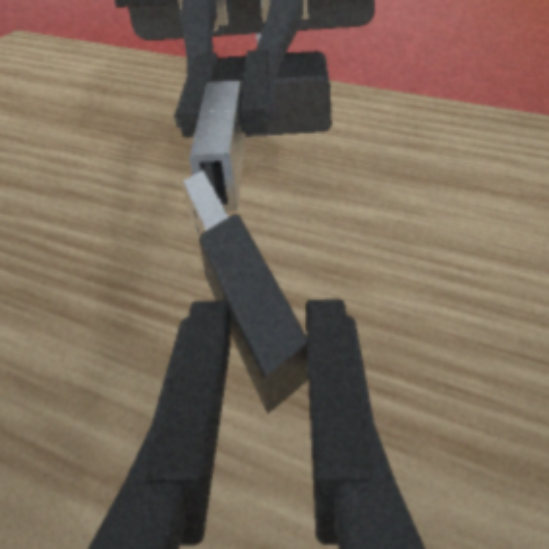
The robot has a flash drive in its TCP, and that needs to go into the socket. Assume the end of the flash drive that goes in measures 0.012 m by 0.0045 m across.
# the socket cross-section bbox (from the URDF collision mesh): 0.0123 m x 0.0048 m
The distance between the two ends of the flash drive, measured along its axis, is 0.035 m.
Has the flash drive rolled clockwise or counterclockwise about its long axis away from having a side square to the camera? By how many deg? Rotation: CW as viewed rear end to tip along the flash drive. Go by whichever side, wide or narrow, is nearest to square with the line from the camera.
10 deg clockwise
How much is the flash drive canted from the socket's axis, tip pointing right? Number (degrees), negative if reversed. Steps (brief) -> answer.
Tip at (195, 193)
30 mm back along its center line: (270, 342)
If it were straight, that would be at (160, 363)
The difference has a component of 107.0 px right
At about 6.51 px/mm, that's 107.0 / 6.51 = 16.4 mm
Its rear end leans asin(16.4 / 30) = 33° that way, so its tip points left
Final answer: -33
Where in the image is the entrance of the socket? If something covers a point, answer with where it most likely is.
(214, 183)
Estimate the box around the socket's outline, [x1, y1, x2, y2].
[198, 160, 228, 206]
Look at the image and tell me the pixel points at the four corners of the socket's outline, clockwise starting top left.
(198, 161), (221, 160), (228, 204), (206, 206)
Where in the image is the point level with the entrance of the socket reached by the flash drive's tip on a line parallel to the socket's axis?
(197, 184)
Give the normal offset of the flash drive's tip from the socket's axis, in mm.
3.5
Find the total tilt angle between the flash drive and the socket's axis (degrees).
33
